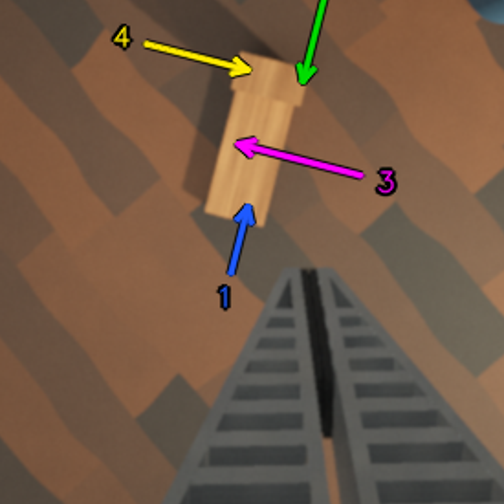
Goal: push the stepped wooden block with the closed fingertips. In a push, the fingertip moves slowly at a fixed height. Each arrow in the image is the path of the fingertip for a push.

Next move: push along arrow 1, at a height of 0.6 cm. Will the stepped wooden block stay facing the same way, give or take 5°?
Yes.
